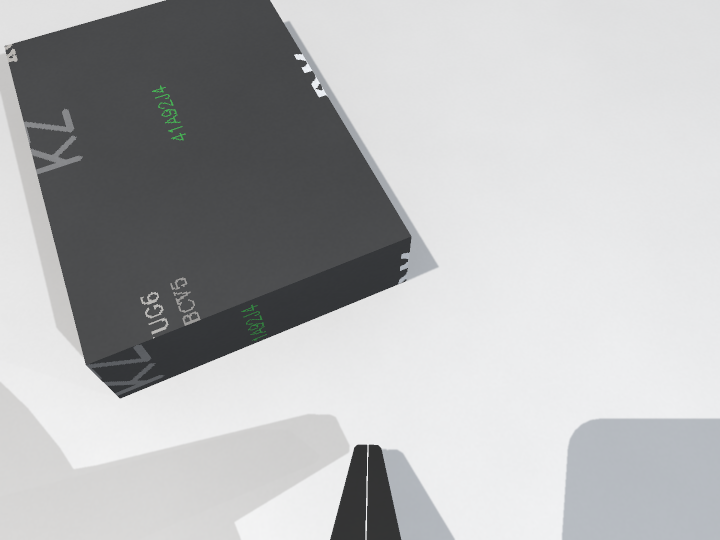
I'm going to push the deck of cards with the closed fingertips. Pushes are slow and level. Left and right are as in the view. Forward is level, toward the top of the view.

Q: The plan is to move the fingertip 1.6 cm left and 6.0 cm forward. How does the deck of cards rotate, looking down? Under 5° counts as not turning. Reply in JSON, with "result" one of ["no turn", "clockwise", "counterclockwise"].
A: {"result": "counterclockwise"}

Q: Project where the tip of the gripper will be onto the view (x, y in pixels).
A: (295, 192)

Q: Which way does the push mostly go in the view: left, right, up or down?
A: up

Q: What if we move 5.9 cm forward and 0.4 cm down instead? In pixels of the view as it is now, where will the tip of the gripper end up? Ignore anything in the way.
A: (366, 207)

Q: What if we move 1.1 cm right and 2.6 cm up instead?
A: (443, 412)
